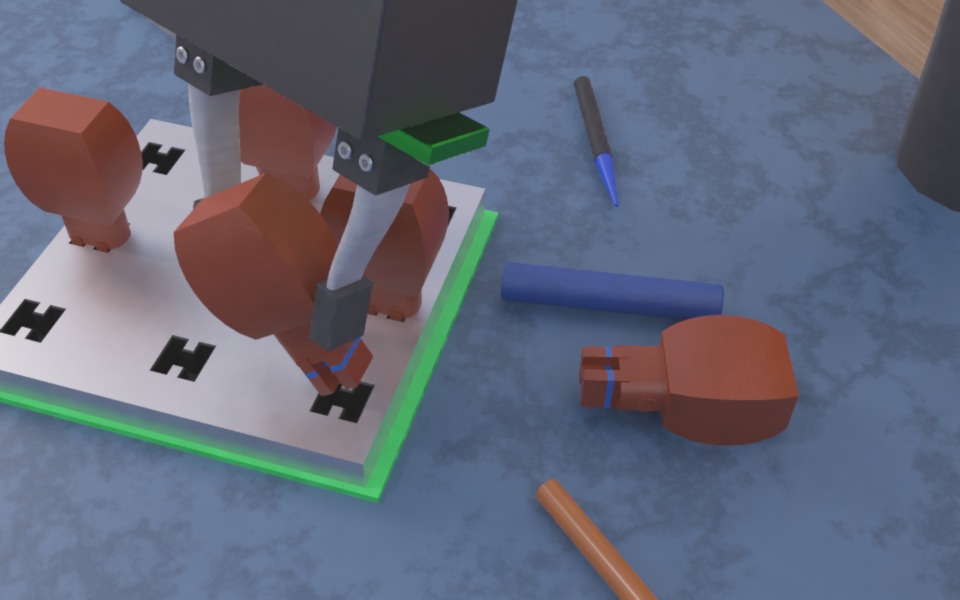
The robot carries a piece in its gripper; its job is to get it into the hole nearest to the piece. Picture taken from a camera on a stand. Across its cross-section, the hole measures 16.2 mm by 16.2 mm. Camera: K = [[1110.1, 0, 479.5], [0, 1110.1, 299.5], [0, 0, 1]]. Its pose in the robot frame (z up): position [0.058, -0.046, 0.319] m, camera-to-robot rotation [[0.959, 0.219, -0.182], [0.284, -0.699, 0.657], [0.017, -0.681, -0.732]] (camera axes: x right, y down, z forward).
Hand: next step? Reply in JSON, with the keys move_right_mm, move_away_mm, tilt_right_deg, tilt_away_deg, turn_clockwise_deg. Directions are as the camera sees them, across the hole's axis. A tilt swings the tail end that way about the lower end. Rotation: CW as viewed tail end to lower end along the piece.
{"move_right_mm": -2.7, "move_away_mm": 2.9, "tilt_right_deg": 27, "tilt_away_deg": -23, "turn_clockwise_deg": 2}

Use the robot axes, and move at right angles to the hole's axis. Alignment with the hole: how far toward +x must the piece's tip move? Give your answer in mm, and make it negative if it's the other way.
-3.7

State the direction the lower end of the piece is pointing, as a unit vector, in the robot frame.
[0.56, -0.11, -0.82]

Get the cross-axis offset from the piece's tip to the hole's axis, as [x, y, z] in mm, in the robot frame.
[-3.7, 1.4, 0.0]

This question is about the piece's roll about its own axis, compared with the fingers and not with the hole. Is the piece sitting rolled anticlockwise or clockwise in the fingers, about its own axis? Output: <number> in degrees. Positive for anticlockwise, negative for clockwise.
29

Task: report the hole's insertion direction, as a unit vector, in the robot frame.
[0.00, 0.00, -1.00]
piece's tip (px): (348, 376)
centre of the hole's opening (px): (342, 397)
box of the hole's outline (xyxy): [311, 376, 372, 420]
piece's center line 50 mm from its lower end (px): (261, 259)
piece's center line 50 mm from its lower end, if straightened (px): (336, 271)
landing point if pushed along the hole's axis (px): (351, 403)
